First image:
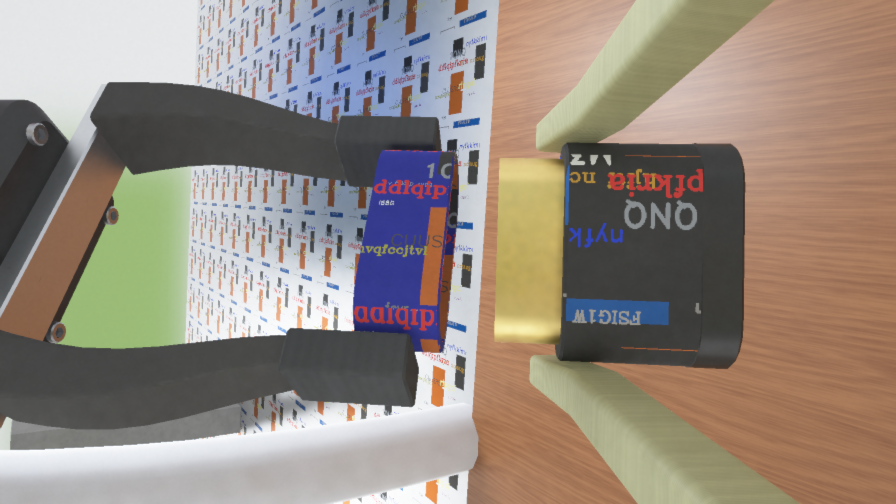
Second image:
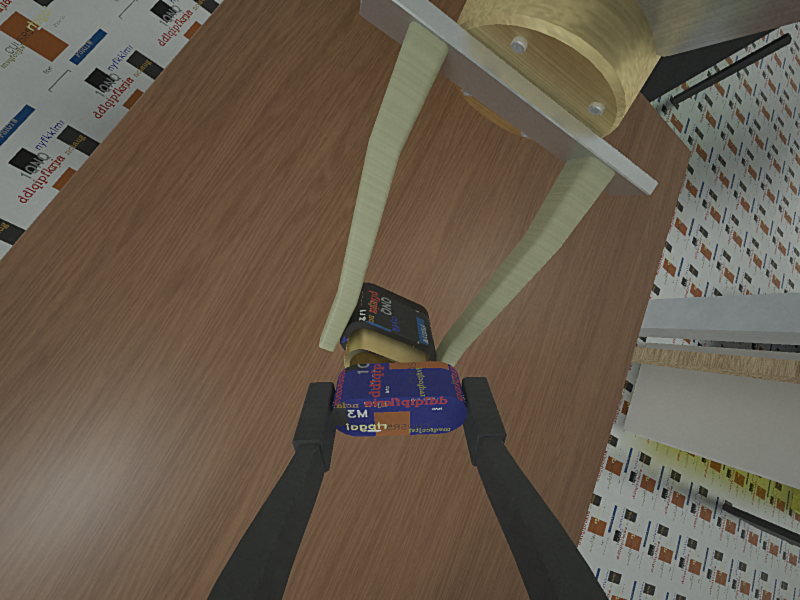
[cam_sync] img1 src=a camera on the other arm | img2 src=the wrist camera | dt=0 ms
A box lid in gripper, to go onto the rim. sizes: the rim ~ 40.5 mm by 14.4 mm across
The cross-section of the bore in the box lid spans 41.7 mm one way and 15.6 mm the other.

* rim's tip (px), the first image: (497, 249)
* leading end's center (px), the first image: (450, 247)
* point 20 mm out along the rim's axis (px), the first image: (407, 247)
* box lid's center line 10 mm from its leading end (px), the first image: (403, 245)
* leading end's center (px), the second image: (398, 381)
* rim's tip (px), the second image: (390, 372)
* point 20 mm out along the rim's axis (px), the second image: (390, 412)
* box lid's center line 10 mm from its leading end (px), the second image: (398, 402)
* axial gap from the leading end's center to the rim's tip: 10 mm
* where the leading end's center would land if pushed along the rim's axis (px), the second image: (397, 363)
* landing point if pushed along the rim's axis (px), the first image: (496, 248)
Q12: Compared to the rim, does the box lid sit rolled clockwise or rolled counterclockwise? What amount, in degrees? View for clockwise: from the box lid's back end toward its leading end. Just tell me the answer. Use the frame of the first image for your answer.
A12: 30 degrees counterclockwise
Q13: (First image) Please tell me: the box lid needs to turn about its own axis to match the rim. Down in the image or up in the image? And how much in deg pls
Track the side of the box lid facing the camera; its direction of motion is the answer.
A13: 30 degrees down
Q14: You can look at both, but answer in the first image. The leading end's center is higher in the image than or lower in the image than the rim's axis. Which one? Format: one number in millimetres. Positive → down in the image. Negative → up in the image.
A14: 0
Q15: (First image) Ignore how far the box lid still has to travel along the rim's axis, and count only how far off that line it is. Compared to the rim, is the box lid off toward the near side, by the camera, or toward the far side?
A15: Toward the near side, 6 mm.
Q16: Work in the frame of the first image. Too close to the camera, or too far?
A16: Too close.
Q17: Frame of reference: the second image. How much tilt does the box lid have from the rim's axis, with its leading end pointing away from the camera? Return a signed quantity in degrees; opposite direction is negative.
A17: 0
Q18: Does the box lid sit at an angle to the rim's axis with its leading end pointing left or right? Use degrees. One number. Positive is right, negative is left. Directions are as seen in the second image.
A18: 1
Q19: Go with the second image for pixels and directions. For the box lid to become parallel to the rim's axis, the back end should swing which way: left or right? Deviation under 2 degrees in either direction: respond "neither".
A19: neither
